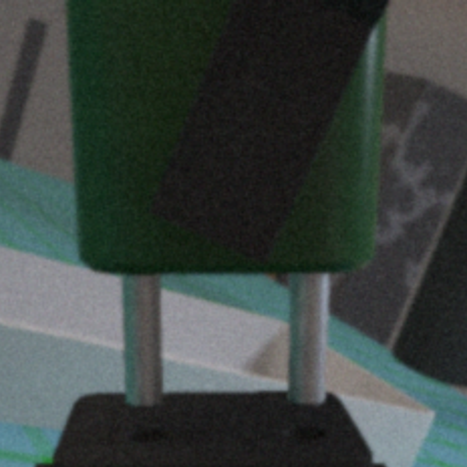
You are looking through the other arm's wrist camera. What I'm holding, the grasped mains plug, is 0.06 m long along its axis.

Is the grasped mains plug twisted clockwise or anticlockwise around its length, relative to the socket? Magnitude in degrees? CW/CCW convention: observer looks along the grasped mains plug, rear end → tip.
0.0°
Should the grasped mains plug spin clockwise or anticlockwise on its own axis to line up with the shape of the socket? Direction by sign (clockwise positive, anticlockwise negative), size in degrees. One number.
0.0
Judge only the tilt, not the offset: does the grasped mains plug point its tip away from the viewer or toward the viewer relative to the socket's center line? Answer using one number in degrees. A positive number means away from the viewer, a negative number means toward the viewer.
0.0
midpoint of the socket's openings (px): (225, 434)
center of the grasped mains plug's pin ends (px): (225, 404)
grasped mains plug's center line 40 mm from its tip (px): (225, 29)
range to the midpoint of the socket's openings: 11.3 cm
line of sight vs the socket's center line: 72.8°
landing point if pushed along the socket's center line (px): (225, 434)
